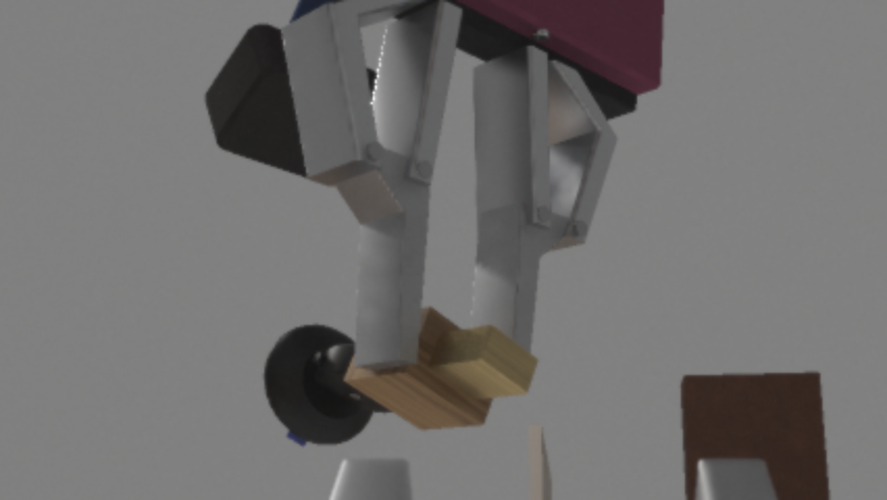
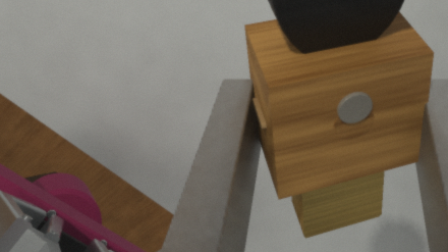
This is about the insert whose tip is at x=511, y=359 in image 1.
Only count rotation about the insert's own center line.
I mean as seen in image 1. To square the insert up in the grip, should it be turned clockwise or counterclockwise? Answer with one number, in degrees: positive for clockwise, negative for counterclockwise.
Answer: -19

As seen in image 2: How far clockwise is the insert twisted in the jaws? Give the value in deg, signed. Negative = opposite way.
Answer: -19

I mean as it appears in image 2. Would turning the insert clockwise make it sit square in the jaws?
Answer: Yes

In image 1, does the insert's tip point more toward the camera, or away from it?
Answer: Toward
